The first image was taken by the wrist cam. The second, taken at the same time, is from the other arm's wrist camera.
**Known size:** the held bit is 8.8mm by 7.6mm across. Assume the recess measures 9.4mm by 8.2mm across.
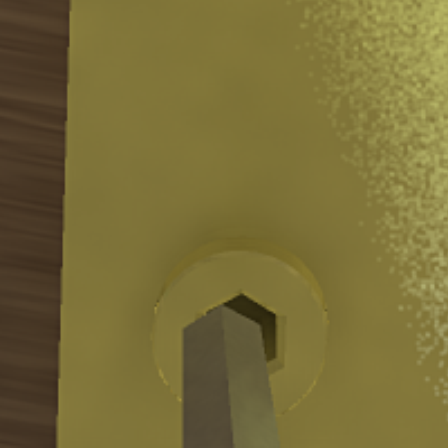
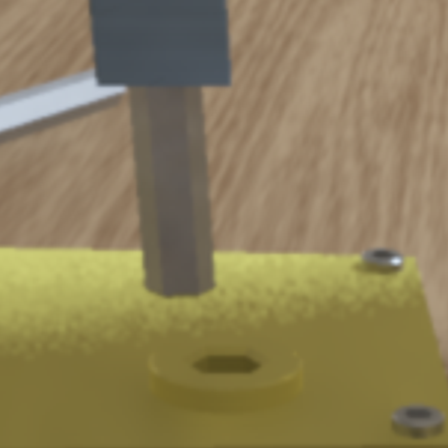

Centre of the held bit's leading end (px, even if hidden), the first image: (221, 346)
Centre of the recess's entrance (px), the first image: (240, 340)
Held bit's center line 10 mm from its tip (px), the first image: (226, 410)
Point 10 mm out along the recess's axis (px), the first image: (236, 399)
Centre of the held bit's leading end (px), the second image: (180, 291)
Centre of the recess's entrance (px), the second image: (226, 359)
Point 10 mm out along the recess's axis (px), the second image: (224, 288)
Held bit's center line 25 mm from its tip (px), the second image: (166, 96)
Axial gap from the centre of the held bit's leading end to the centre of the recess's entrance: 10.2 mm
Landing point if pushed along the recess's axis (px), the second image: (183, 364)
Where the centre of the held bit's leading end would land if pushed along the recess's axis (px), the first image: (226, 290)
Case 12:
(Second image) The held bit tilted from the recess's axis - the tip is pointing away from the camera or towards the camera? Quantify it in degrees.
Towards, 6°
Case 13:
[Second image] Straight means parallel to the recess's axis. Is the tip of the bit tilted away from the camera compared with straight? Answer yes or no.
no
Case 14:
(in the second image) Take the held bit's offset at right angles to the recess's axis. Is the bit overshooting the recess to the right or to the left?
left
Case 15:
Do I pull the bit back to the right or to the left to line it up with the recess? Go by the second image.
right
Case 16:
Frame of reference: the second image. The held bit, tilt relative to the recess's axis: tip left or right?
Right
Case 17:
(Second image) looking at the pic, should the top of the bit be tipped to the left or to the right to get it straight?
right
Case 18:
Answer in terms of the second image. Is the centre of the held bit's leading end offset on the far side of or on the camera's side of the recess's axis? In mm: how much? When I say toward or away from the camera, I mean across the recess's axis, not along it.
Camera's side, 1.7 mm
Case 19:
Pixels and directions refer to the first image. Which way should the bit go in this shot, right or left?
It should go right.
